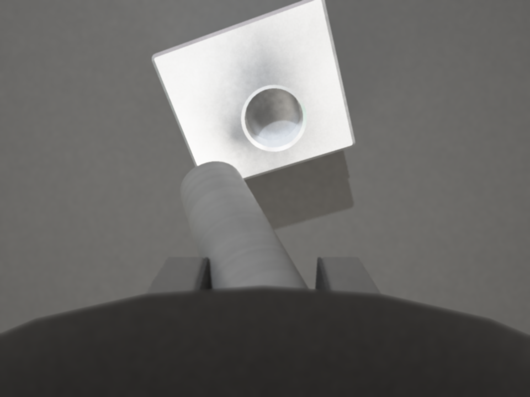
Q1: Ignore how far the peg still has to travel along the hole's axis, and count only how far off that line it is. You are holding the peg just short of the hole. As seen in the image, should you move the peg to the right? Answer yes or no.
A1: Yes
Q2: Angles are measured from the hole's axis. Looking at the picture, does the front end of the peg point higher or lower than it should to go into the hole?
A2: higher
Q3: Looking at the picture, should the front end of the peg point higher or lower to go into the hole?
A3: lower
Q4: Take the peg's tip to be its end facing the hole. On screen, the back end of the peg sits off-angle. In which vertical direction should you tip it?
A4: Up
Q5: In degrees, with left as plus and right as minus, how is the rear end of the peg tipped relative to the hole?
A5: -21°
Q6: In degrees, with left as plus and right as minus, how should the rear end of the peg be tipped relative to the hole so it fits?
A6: +21°
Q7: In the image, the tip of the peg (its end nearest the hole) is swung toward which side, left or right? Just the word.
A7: left
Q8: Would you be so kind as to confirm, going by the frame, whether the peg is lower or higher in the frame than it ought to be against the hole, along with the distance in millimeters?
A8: Lower, 16.8 mm
